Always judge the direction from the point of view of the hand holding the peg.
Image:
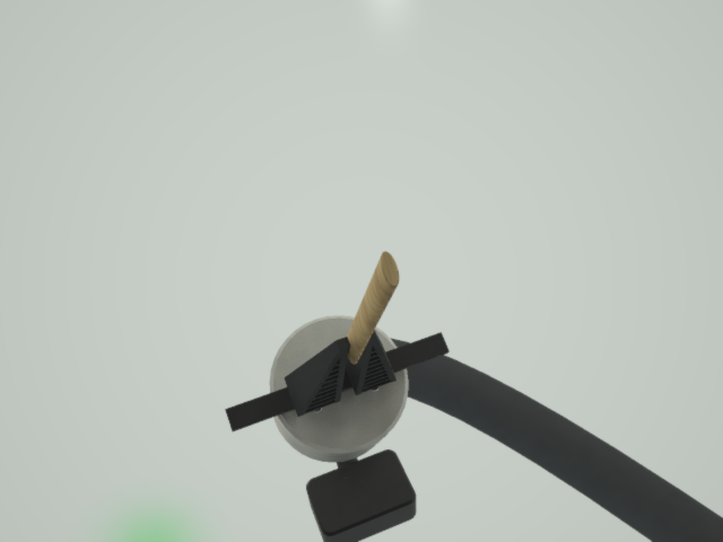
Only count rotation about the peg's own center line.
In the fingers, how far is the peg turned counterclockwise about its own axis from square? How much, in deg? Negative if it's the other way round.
8
